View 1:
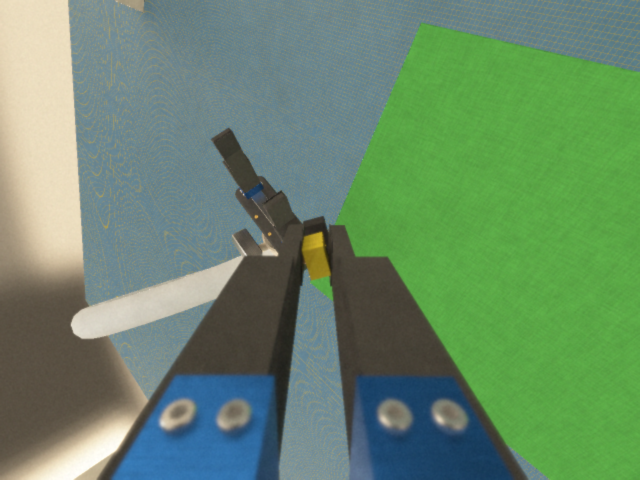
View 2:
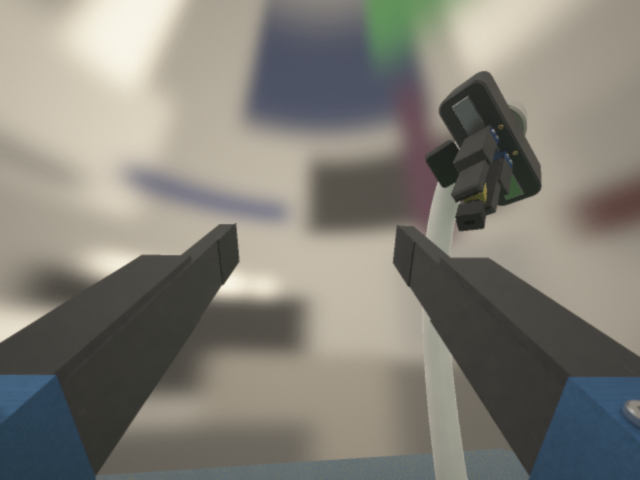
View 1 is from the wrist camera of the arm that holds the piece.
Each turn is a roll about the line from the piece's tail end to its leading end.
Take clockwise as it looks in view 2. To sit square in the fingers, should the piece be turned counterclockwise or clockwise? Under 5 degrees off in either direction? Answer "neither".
Counterclockwise

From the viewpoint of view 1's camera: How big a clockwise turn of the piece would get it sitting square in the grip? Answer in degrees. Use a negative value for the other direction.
16
